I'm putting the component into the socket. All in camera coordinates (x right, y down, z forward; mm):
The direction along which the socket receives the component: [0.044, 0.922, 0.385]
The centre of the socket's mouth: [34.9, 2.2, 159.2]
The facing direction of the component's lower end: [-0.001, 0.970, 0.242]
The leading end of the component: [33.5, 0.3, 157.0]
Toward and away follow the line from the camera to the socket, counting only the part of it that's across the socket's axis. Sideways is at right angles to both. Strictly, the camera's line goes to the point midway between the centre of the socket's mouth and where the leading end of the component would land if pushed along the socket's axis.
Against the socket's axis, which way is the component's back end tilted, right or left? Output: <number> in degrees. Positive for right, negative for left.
1

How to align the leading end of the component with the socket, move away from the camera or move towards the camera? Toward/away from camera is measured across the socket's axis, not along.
away

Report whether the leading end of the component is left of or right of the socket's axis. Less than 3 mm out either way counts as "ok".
ok

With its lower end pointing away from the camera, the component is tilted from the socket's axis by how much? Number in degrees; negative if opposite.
-9
